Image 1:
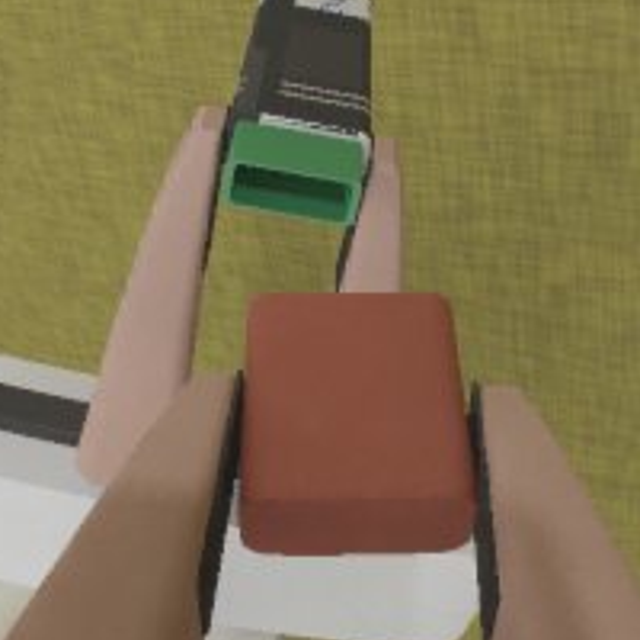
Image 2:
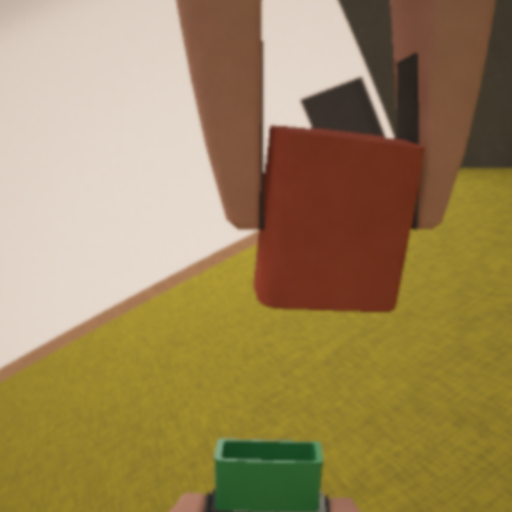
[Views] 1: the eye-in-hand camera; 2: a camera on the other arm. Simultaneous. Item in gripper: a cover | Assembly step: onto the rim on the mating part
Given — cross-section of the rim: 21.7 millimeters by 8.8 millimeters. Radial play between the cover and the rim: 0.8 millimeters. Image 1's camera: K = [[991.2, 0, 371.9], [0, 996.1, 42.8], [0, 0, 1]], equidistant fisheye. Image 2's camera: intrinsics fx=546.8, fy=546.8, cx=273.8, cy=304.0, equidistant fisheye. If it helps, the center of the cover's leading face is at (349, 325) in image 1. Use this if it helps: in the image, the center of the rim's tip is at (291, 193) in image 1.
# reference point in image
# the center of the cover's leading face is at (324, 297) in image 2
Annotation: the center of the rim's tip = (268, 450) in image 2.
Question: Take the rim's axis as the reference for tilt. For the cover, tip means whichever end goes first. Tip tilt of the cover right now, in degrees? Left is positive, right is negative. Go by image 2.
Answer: +5°
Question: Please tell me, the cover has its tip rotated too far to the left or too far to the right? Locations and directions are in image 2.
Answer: Too far to the left.
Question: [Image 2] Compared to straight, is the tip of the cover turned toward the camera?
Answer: No
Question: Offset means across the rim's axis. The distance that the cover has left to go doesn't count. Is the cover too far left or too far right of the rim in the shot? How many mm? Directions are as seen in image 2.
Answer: Right, 9.4 mm
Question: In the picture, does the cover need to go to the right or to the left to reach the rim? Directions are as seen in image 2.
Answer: It needs to go to the left.
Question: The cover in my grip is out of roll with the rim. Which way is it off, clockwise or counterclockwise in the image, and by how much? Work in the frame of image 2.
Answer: Counterclockwise, by 9°.
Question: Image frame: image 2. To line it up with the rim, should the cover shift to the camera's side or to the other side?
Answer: the camera's side
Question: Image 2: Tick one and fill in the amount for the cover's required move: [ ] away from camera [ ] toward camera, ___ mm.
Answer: Toward camera, 3.0 mm
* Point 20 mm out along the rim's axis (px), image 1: (281, 272)
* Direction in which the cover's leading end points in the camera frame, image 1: [-0.05, -0.55, 0.83]
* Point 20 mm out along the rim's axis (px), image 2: (271, 359)
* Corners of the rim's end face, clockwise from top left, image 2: (217, 438), (320, 441), (323, 463), (213, 459)
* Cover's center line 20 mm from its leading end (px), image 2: (339, 192)
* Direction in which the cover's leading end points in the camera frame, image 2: [-0.10, 0.92, 0.39]
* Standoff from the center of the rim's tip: 31.9 mm
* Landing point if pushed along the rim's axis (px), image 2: (315, 445)
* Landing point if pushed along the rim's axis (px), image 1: (353, 191)
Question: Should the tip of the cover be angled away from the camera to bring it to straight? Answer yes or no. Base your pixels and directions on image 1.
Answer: yes
